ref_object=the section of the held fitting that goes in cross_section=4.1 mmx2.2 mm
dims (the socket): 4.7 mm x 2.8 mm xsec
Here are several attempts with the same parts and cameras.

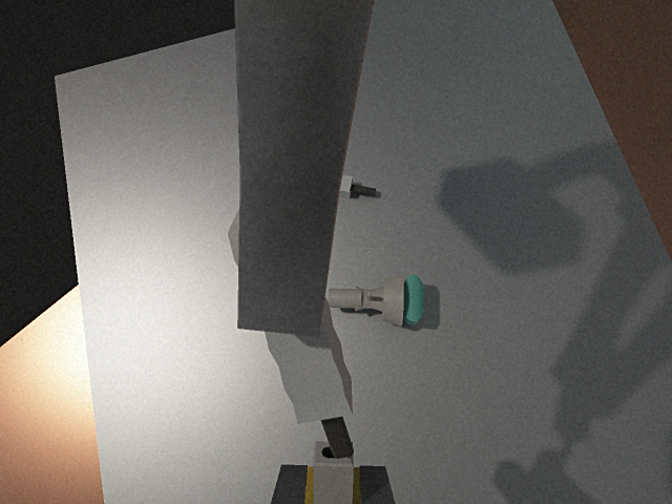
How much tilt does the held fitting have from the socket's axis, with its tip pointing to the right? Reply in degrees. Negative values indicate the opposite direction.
+14
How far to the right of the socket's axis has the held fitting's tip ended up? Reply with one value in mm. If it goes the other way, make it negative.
+2.0
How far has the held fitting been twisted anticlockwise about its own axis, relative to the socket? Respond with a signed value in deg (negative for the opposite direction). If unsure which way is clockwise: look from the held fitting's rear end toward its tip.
0
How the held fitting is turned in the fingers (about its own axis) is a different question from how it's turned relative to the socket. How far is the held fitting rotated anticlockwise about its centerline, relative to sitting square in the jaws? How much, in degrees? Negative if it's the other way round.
0
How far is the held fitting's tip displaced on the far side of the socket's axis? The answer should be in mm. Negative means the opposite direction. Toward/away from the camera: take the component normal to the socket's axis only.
-2.9
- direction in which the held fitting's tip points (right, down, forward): [0.25, 0.86, 0.44]
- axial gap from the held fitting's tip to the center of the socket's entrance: 3.2 mm

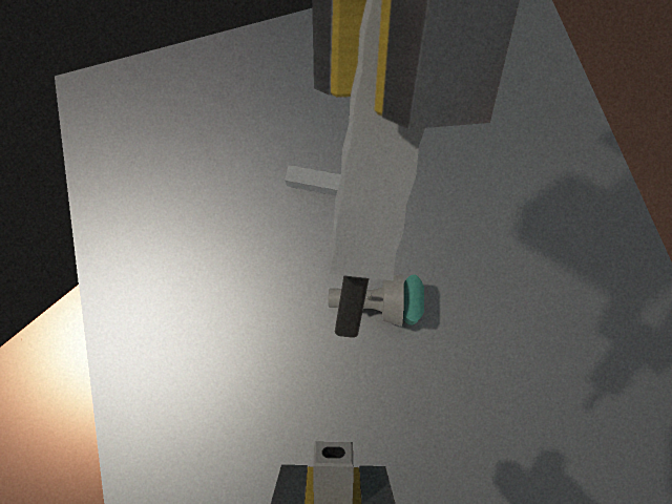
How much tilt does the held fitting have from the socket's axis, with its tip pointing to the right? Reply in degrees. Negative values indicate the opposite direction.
-7
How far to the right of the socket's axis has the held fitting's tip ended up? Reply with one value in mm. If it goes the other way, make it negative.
+2.0
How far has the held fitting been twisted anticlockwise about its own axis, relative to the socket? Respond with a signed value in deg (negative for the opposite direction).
+2
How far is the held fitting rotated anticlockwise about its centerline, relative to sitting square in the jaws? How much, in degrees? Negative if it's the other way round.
-23
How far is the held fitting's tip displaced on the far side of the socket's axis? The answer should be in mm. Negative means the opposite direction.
-0.4
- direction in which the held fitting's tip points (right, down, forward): [-0.13, 0.88, 0.46]
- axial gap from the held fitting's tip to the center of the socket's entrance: 29.3 mm

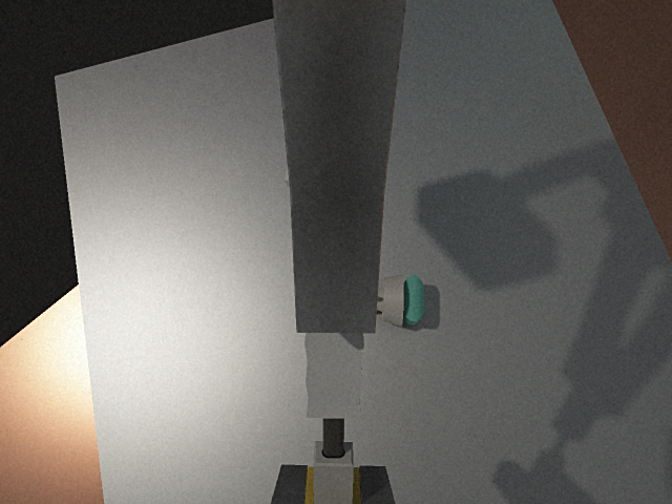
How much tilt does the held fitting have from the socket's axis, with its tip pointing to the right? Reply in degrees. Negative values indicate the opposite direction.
0
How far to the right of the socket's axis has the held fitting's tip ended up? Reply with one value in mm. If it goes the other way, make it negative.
0.0
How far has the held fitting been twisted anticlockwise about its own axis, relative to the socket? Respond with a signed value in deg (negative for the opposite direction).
0
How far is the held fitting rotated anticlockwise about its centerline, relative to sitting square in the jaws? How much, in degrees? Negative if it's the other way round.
0
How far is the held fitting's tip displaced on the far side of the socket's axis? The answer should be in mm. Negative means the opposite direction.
0.0
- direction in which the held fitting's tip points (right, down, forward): [0.00, 0.89, 0.46]
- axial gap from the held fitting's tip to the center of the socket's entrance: 0.1 mm

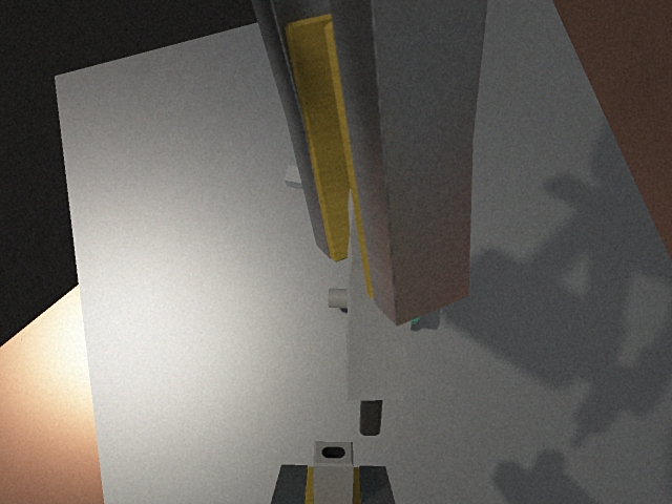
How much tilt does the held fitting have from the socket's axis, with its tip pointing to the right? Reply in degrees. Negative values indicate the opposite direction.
0
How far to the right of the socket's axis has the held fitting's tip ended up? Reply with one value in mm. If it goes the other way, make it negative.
+7.0
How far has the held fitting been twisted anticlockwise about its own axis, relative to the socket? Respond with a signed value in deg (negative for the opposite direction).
+1
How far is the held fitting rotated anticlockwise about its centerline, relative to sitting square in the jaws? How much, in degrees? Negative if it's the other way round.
-23
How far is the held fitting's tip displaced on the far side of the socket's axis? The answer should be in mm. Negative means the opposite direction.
+1.0
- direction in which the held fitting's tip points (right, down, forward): [0.01, 0.85, 0.53]
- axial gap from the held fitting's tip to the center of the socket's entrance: 5.3 mm
